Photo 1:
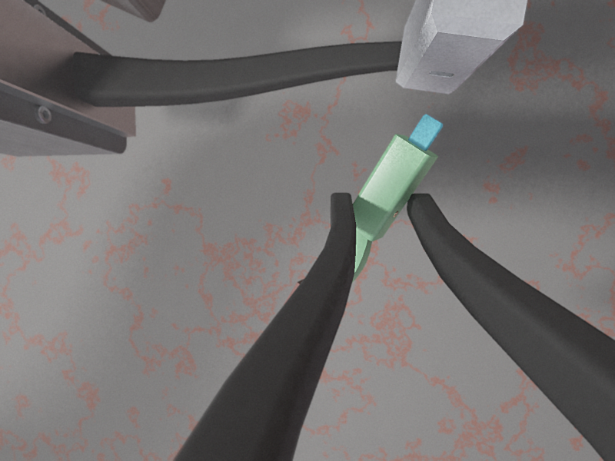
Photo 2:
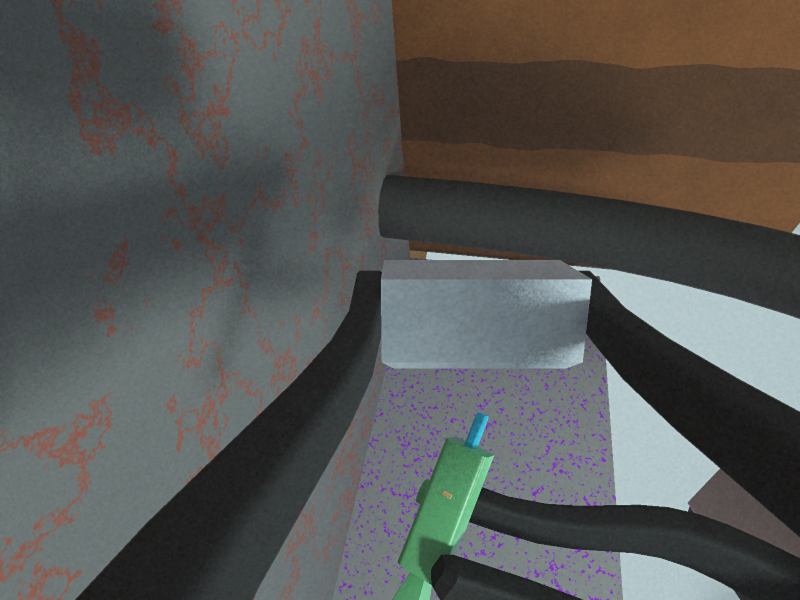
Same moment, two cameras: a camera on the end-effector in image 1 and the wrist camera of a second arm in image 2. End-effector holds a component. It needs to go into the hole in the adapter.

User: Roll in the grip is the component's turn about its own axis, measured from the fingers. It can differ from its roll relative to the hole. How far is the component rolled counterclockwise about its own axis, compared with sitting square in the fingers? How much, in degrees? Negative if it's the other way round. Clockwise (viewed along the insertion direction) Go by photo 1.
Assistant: 35

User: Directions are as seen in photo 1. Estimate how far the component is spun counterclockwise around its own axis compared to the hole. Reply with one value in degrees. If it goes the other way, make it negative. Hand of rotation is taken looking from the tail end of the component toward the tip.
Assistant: 26

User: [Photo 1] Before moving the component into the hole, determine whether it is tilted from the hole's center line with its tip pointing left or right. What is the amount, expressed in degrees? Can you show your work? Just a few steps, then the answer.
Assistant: Tip at [434, 118]
30 mm back along its center line: [367, 222]
If it were straight, that would be at [412, 247]
The difference has a component of 51.1 px left
At about 4.09 px/mm, that's 51.1 / 4.09 = 12.5 mm
Its tail end leans asin(12.5 / 30) = 25° that way, so its tip points right
So: 25° right

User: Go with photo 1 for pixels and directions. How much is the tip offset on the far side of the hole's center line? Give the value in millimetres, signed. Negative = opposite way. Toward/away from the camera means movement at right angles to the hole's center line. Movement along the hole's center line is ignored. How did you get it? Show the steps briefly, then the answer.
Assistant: Photo 1: tip at [434, 118], hole at [441, 74]
Photo 2: tip at [483, 414], hole at [456, 354]
Let g be the gap along the axis, d the offset away from photo 1's camera, and s the offset to the right in photo 1
s ≈ 0.1 mm
In photo 1 it looks 9.4 mm out along the axis: 0.93 g + 0.37 d = 9.4
In photo 2 it looks 5.7 mm across the axis (right is positive): -0.99 d + 0.11 s = 5.7
Solving: g = 12.4 mm, d = -5.7 mm
So: -5.7

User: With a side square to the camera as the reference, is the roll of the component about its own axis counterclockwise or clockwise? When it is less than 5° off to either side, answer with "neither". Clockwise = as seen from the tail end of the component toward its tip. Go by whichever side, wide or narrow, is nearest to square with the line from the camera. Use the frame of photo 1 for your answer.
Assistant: counterclockwise

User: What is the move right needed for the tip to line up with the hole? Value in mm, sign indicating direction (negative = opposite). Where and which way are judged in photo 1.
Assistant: -0.1

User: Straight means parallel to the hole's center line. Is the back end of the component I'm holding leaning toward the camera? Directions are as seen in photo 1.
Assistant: No.

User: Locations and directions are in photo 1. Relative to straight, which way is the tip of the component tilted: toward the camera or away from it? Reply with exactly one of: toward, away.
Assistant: toward

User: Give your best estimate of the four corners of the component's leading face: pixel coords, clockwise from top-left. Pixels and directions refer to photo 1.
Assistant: [425, 113], [427, 114], [443, 124], [441, 123]

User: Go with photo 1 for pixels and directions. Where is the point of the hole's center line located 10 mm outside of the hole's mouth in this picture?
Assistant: [434, 115]

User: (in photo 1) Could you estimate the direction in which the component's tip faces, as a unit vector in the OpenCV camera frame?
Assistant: [0.44, -0.78, -0.44]

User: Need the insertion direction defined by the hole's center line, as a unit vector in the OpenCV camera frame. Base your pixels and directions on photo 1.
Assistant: [0.15, -0.99, -0.05]

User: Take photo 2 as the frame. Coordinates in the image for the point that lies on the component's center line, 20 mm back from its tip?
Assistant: [446, 509]

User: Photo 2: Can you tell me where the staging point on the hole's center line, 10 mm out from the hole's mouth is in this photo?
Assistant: [455, 400]

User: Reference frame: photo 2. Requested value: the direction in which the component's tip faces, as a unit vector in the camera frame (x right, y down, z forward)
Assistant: [0.38, -0.92, 0.09]

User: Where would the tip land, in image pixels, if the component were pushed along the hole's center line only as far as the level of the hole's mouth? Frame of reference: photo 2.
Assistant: [486, 357]

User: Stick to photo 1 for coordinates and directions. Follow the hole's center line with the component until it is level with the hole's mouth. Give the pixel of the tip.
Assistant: [443, 64]

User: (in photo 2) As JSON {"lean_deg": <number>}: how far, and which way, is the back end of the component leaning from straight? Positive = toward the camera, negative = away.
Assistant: {"lean_deg": 24}

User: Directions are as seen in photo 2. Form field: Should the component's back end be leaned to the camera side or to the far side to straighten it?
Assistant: The back end should be leaned 24° to the far side.

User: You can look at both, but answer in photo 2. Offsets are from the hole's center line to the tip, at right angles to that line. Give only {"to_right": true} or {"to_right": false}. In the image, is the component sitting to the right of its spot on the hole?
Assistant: {"to_right": true}

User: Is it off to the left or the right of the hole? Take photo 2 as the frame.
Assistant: right
